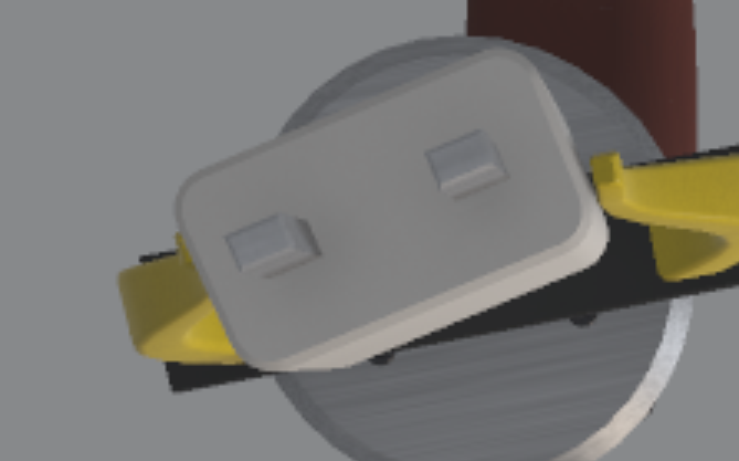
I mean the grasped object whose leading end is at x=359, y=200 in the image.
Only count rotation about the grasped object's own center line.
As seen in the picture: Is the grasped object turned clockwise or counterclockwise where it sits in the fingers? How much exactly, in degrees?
Counterclockwise, 11.3 degrees
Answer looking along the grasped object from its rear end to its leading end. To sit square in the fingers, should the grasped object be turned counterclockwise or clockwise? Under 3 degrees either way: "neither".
Counterclockwise
